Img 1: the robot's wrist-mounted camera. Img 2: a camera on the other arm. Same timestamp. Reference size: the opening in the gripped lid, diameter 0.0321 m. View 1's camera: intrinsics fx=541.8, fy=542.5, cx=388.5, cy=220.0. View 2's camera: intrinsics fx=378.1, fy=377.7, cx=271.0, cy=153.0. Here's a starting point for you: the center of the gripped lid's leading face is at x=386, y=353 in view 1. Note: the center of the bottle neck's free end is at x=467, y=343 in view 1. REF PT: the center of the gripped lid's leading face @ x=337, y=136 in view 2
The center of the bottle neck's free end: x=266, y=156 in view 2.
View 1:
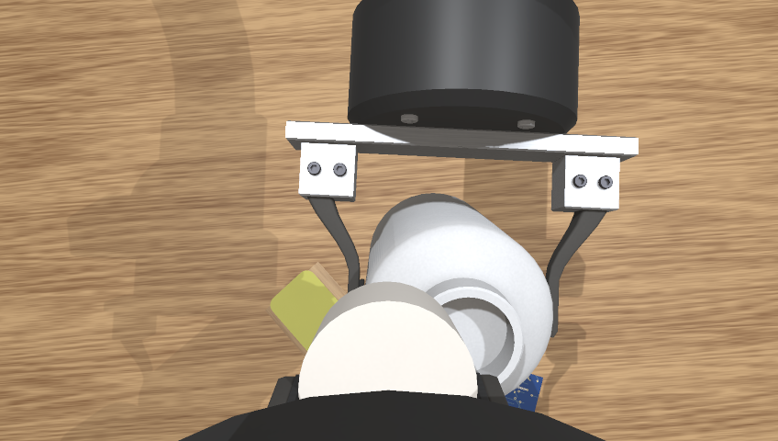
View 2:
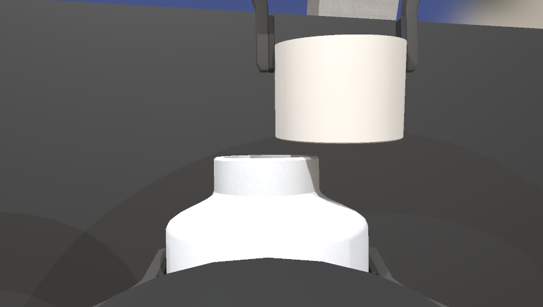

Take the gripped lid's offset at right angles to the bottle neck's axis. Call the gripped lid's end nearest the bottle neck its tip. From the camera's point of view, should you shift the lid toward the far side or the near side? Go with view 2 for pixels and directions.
The near side

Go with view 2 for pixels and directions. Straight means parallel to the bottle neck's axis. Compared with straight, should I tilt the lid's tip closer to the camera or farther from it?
Closer to the camera.

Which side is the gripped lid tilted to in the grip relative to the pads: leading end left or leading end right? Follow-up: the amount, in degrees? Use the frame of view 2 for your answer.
0°

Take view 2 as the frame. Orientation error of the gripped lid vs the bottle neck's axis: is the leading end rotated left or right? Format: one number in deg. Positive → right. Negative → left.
-1

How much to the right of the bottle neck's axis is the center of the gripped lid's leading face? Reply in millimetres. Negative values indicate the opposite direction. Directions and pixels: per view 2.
20.7
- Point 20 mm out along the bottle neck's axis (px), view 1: x=480, y=376
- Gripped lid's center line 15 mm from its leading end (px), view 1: x=387, y=372
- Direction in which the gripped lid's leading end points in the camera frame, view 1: [-0.01, -0.04, 1.00]
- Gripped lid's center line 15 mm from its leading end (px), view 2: x=338, y=84
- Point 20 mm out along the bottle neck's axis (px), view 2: x=265, y=87
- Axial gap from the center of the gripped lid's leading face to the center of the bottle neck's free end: 5.5 mm
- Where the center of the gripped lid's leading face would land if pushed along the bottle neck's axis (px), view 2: x=337, y=155
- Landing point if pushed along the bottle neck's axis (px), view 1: x=386, y=345

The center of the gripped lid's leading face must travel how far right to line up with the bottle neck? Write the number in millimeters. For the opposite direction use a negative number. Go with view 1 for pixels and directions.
20.7

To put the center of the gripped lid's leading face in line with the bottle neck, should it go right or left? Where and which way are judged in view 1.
Right
